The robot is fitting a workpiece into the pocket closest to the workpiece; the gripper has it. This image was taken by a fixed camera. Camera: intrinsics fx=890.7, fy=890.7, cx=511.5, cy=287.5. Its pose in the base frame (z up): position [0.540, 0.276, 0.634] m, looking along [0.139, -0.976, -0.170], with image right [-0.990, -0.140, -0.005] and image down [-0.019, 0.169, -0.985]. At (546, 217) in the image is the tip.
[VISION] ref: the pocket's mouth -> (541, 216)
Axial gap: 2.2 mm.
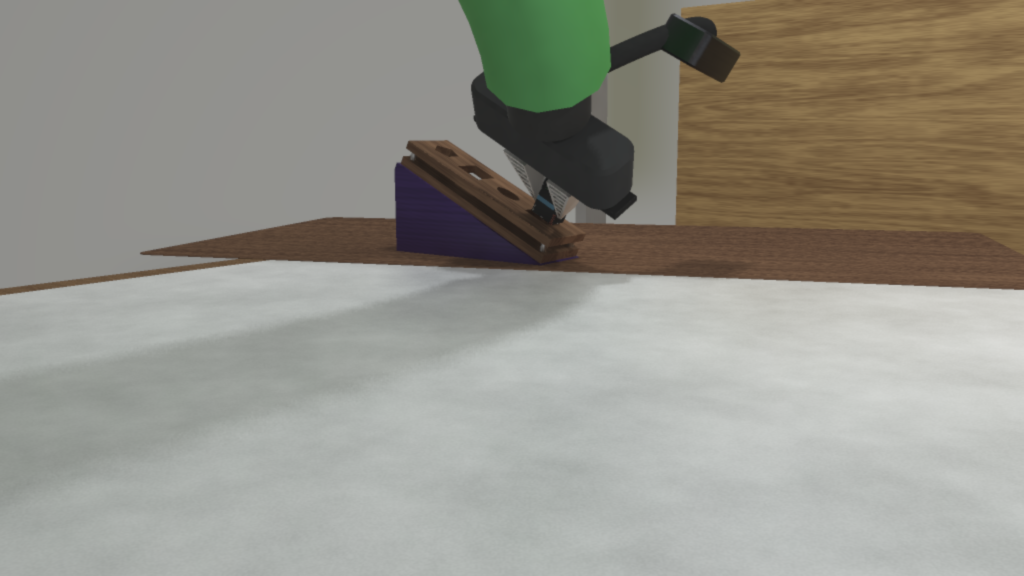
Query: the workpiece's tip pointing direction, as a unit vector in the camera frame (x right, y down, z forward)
[-0.35, 0.81, 0.48]

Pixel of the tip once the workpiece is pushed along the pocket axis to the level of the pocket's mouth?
(545, 219)

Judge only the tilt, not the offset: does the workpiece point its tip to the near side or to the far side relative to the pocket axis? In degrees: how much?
far side, 3.7 deg

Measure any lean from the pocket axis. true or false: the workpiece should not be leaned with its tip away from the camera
true

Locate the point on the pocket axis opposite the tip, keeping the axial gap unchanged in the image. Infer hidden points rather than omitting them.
(542, 213)

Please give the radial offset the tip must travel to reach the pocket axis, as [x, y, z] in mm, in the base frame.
[3.5, -2.3, 2.1]

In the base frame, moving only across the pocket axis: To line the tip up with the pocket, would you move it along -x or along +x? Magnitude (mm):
+x, 3.5 mm

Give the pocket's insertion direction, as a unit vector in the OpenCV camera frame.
[-0.36, 0.83, 0.42]

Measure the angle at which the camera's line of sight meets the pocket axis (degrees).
70.2 deg

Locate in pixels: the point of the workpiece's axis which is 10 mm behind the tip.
(552, 205)

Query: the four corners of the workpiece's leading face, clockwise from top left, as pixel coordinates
(532, 211), (542, 209), (561, 222), (551, 225)

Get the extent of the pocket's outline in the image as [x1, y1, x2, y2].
[524, 208, 558, 224]

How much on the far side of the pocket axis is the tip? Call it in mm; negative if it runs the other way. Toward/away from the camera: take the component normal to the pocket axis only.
-2.6

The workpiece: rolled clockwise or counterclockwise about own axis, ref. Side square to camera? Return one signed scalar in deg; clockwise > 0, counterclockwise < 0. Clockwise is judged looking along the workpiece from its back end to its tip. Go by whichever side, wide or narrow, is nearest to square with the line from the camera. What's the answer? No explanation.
29.2

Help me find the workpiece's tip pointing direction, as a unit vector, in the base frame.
[0.40, -0.28, -0.87]
